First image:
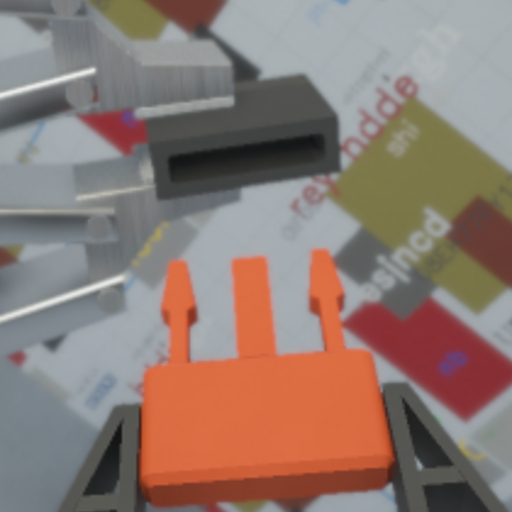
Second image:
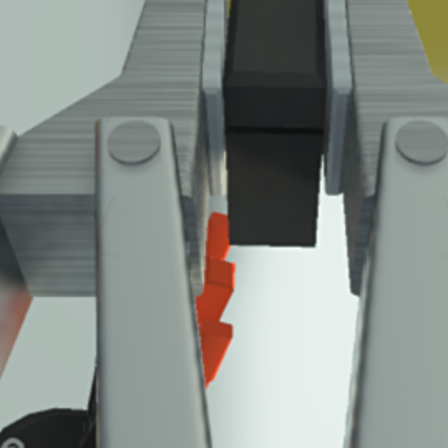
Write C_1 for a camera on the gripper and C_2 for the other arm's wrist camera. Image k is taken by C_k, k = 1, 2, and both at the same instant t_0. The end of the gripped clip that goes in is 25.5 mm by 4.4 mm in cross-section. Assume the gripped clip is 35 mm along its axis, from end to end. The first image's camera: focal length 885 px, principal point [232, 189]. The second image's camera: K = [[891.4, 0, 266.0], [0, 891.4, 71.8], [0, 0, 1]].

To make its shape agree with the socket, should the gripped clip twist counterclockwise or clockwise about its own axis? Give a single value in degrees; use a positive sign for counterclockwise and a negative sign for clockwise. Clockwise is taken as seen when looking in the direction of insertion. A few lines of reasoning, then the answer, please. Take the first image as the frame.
Across its leading end, its midline runs from [170, 271] to [328, 258]
Matched to the socket, that would run from [170, 271] to [328, 258]
So it's rolled about 0°
=> 0
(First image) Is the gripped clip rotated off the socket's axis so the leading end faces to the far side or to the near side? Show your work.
Leading end at [249, 264]
30 mm back along its center line: [265, 450]
If it were straight, that would be at [291, 388]
The difference has a component of 58.5 px to the far side
At about 6.86 px/mm, that's 58.5 / 6.86 = 8.5 mm
Its back end leans asin(8.5 / 30) = 16° that way, so its leading end points to the near side
=> near side
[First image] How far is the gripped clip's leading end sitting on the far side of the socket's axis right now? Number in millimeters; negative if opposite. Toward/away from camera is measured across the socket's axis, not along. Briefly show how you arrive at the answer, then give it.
The first image: leading end at [249, 264], socket at [247, 158]
The second image: leading end at [221, 270], socket at [275, 148]
Let g be the gap along the axis, d the offset away from the first image's camera, and s the offset to the right in the first image
s ≈ -5.6 mm
In the first image it looks 14.2 mm out along the axis: 0.39 g + 0.92 d + 0.05 s = 14.2
In the second image it looks 17.7 mm out along the axis: 0.68 g - 0.18 d - 0.71 s = 17.7
Solving: g = 21.9 mm, d = 6.5 mm
=> 6.5
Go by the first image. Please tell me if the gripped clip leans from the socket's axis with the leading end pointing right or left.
right
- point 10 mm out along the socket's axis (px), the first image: [257, 181]
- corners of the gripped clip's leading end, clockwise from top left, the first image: [168, 261], [328, 247], [328, 268], [172, 281]
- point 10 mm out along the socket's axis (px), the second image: [274, 197]
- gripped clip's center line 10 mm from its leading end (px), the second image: [201, 313]
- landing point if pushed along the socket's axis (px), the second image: [216, 169]
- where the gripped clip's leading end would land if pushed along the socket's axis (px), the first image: [228, 203]
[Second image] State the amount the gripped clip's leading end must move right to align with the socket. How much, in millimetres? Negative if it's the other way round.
7.7
